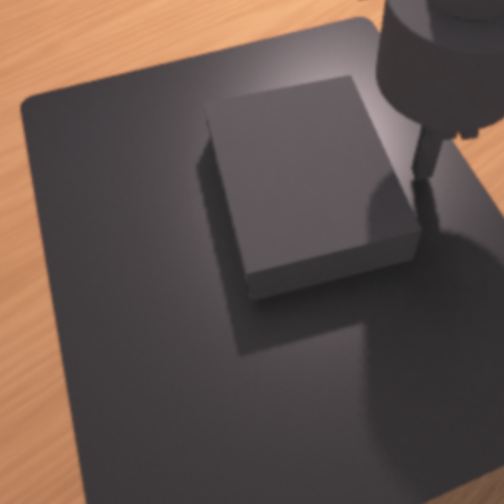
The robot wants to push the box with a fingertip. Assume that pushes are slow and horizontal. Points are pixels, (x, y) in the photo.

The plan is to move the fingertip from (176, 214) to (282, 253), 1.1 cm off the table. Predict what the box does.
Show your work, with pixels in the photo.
In the photo, it goes mostly right.
The center of mass is at (305, 178). Projected to the push's height, it's at (304, 184).
The push's line passes below the center of mass.
Pushing right, below the center of mass, turns it counterclockwise.
Answer: It slides, and turns counterclockwise by about 20° (seen from above).
